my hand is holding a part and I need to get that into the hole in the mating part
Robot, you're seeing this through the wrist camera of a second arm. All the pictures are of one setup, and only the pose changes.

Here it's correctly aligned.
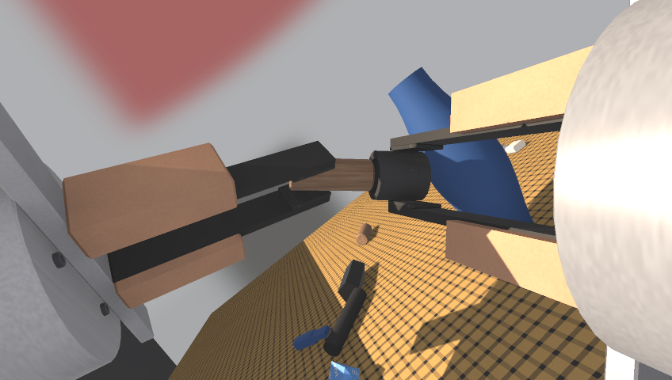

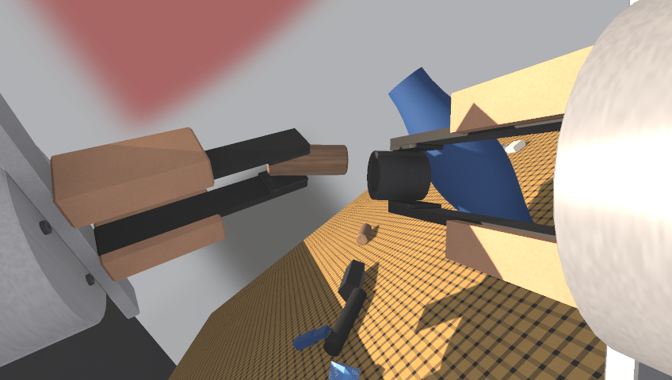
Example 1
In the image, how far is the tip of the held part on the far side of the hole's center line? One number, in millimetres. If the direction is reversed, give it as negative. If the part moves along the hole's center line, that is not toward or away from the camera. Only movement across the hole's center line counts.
11.5

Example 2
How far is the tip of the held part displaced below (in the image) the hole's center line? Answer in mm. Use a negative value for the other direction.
-8.0

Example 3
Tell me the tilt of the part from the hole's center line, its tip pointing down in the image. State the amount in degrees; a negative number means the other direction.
-2

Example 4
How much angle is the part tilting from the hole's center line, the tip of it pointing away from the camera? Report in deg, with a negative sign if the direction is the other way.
-2
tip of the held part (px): [346, 160]
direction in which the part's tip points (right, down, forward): [0.99, -0.01, 0.13]
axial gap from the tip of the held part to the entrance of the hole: 12.8 mm

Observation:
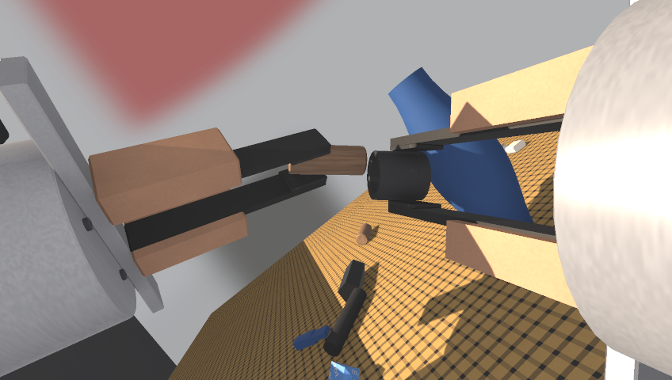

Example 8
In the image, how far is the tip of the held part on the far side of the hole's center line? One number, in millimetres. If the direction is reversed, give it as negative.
14.9

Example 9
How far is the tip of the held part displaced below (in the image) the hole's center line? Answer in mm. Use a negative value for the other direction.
-8.0

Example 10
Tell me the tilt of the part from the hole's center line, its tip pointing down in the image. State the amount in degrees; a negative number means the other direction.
0

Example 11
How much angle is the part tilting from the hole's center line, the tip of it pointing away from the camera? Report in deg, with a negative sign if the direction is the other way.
0
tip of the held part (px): [363, 160]
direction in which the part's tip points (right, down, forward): [0.99, 0.01, 0.16]
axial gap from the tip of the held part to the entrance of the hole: 1.6 mm

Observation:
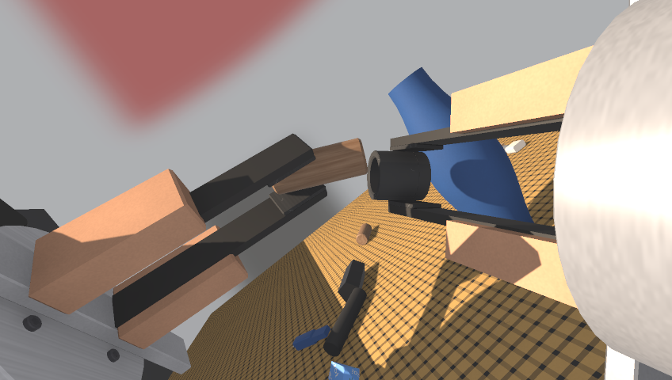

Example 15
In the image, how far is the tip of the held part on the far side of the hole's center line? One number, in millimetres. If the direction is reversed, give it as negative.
-22.4

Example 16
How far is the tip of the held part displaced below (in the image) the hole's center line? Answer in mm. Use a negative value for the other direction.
-9.6

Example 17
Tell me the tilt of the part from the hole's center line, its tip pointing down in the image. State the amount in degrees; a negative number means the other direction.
-15

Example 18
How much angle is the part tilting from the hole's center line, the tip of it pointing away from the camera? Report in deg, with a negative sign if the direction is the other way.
-12
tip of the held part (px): [364, 155]
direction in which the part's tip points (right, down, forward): [0.97, -0.23, -0.07]
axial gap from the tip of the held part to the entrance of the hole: 10.7 mm

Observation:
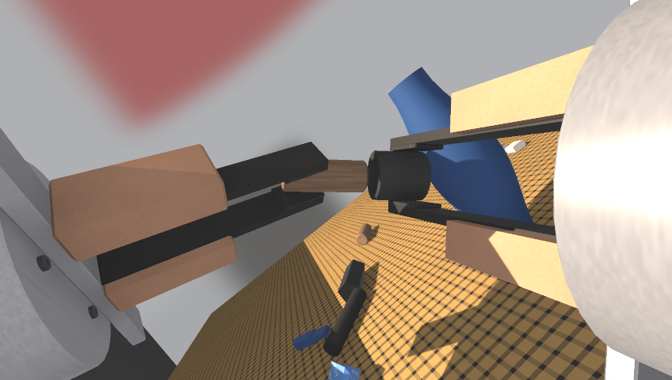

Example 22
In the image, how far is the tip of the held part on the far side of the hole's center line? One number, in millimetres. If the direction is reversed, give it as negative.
-0.6

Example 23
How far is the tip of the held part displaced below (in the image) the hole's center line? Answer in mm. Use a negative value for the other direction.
0.7

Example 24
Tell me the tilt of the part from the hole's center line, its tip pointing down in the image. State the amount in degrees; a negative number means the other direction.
0

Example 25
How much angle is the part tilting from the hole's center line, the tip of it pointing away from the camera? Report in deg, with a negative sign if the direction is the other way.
0
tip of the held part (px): [364, 176]
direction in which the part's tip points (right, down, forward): [0.99, 0.01, 0.15]
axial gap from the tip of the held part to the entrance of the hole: 4.8 mm

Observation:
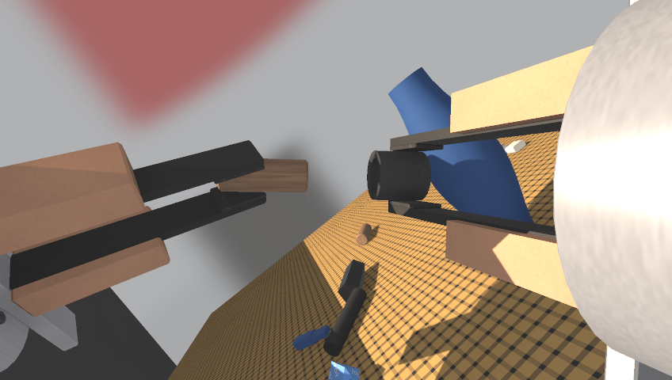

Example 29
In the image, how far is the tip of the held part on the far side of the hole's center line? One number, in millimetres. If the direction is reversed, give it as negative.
-1.3

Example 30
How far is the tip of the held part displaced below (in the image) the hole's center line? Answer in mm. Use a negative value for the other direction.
1.2

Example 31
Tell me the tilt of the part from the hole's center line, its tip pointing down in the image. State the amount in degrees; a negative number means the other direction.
0

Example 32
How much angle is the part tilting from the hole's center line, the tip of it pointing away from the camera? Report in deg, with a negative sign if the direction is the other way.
-1
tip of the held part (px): [307, 176]
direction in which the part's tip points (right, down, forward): [0.99, 0.02, 0.14]
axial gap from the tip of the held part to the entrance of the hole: 35.0 mm

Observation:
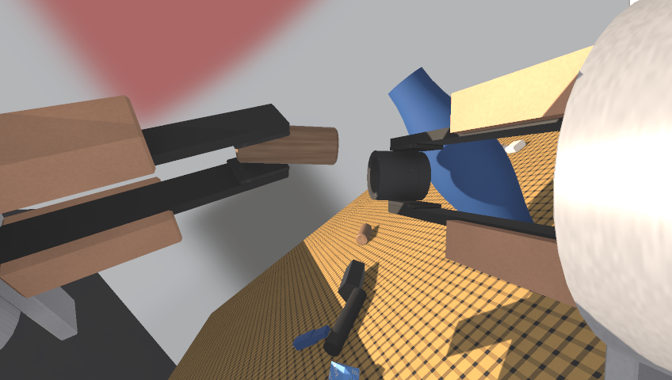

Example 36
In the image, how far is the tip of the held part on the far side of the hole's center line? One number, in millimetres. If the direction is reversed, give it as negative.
-19.4

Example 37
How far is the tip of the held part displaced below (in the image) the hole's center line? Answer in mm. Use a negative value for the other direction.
-13.7

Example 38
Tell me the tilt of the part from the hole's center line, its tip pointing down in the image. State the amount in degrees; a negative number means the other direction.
0

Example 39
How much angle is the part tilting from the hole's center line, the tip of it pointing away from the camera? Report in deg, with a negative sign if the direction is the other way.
0
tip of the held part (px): [336, 146]
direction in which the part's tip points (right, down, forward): [0.99, 0.01, 0.15]
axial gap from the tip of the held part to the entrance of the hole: 23.4 mm

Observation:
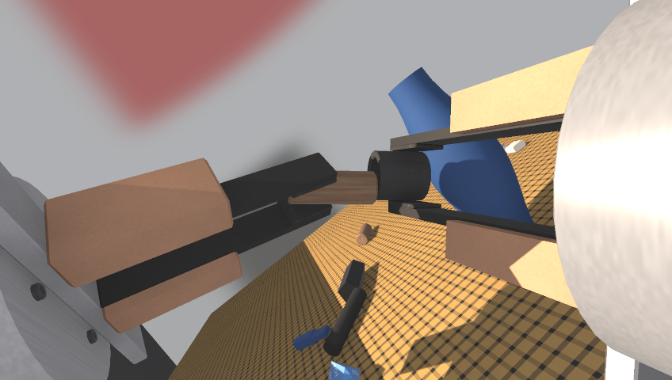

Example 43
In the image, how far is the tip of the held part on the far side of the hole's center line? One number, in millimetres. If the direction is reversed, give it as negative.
-7.5

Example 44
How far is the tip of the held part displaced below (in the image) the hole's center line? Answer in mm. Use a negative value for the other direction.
6.6

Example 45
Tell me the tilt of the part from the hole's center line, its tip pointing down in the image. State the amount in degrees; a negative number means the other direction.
0

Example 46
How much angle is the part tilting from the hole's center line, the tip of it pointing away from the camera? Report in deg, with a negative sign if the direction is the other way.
0
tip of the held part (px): [373, 188]
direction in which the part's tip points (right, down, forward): [0.99, 0.01, 0.15]
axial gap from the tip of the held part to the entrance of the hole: 1.6 mm
